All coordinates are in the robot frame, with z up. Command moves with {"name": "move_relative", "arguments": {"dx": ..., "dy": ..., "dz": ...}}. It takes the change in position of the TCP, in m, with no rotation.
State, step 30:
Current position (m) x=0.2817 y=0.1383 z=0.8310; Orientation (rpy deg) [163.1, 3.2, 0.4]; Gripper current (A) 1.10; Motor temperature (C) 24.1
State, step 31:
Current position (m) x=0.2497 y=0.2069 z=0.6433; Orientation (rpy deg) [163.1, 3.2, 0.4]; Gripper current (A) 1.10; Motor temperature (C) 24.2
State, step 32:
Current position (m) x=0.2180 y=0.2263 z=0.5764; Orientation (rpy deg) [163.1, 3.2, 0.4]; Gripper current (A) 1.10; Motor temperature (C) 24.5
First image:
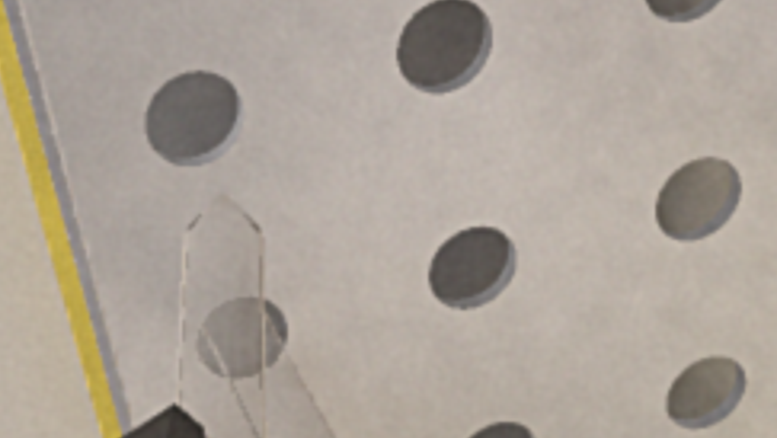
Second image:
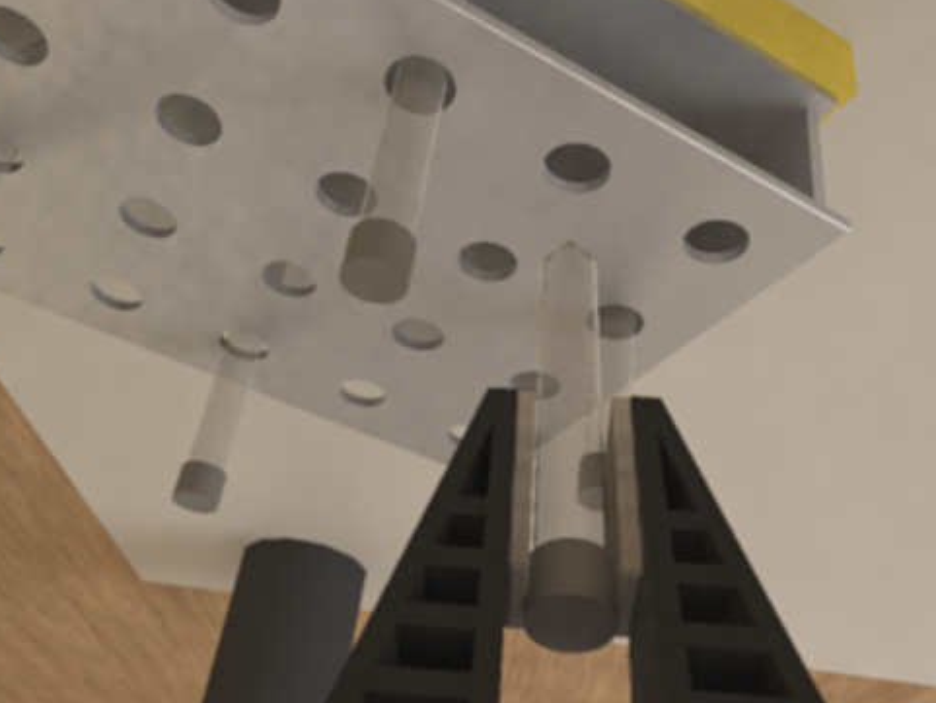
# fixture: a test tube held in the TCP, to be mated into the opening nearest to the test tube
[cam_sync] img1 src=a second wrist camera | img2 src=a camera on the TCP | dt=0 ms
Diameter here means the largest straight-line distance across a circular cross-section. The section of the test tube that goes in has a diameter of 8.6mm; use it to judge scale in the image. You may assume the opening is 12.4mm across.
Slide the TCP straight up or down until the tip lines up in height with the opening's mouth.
{"name": "move_relative", "arguments": {"dx": 0.0000, "dy": 0.0000, "dz": -0.0201}}
